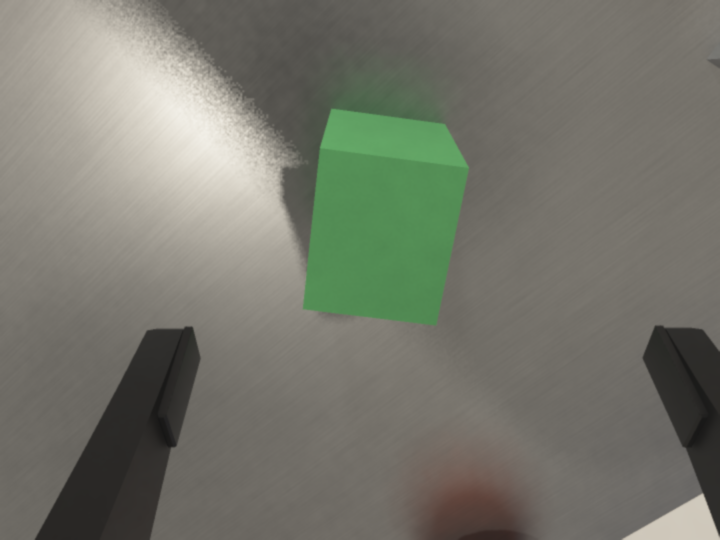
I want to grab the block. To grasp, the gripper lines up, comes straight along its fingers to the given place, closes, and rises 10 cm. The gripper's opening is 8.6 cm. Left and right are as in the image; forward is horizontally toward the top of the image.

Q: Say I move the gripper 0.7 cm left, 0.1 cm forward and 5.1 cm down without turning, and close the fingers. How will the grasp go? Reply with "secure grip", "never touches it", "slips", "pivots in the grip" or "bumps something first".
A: secure grip
